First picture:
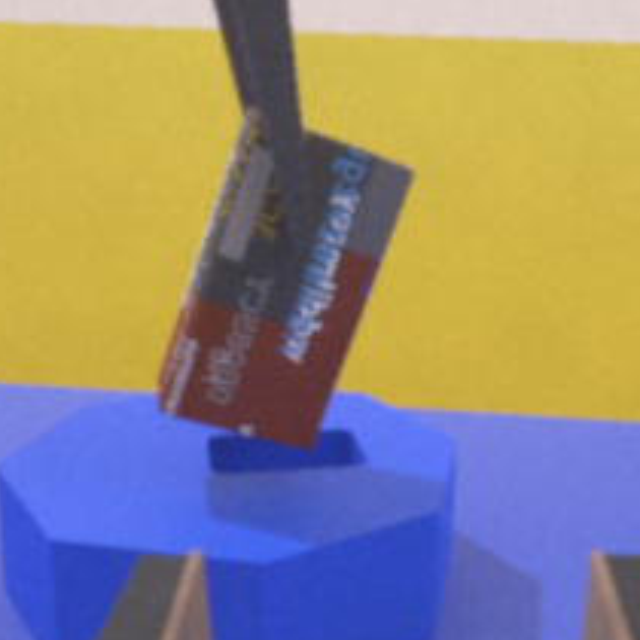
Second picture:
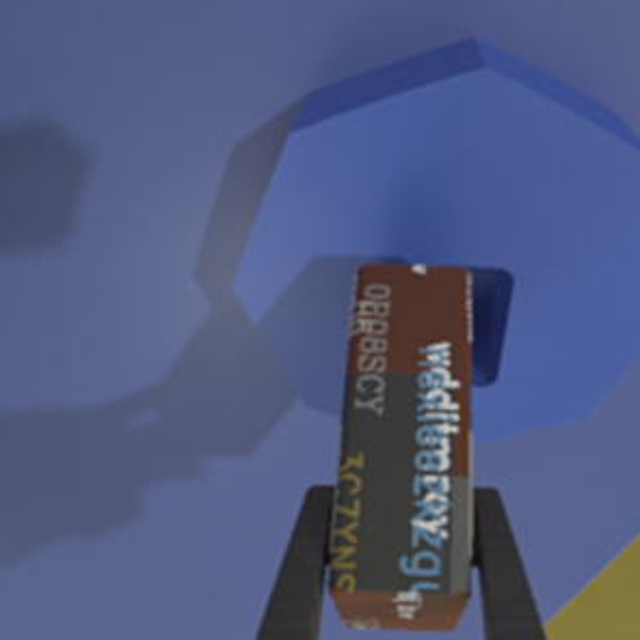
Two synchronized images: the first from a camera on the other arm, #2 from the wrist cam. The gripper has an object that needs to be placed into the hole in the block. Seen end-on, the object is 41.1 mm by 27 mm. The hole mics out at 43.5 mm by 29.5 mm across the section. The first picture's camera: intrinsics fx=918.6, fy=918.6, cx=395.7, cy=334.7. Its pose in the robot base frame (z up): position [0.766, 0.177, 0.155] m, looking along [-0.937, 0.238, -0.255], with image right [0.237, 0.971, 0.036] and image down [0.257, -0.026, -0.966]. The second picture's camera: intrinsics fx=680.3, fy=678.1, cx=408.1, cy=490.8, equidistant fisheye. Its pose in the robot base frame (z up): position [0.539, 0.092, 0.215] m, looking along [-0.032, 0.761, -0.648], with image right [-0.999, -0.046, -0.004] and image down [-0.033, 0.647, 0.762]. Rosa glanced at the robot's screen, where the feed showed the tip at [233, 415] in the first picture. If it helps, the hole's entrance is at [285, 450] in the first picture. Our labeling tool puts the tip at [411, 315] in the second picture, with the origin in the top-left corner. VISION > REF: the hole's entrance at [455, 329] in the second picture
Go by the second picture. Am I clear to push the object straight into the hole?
Not yet. Swing the object's tail end 3 degrees right and 19 degrees towards the camera, pivoting on its tip. Move the object 11.7 mm right and 16.9 mm away from the camera. Then slide it straight in.
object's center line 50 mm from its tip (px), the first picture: [295, 237]
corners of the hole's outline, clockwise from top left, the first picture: [205, 435], [350, 428], [370, 465], [210, 475]
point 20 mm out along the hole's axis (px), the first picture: [285, 383]
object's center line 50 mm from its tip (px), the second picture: [404, 497]
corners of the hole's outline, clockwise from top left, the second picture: [408, 263], [516, 269], [496, 388], [401, 384]
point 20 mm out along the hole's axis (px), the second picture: [459, 373]
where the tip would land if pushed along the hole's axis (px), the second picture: [412, 282]
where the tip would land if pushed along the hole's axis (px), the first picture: [233, 471]
